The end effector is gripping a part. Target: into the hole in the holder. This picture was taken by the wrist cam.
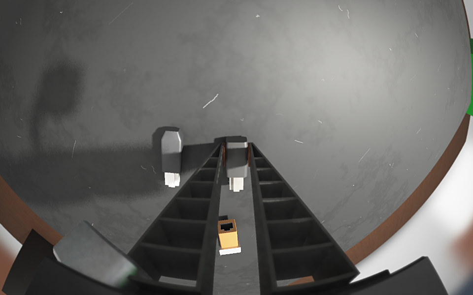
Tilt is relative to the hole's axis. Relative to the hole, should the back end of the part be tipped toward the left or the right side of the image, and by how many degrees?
Toward the left side, 3 degrees
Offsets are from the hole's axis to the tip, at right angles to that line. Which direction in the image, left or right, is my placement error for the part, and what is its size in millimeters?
Right, 12.6 mm
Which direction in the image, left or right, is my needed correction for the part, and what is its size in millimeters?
Left, 12.6 mm
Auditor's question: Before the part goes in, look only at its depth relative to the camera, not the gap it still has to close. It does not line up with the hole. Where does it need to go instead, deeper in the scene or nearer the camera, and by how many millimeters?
Nearer the camera, 9.3 mm
